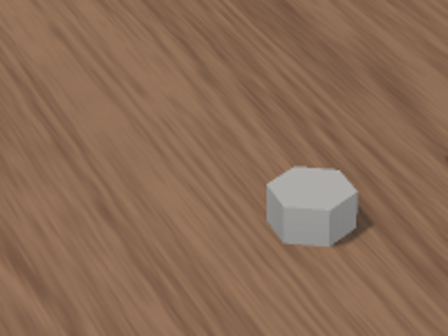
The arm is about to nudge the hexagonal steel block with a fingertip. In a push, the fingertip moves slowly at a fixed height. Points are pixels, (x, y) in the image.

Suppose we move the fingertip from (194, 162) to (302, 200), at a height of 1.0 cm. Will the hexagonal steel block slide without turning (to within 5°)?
Yes
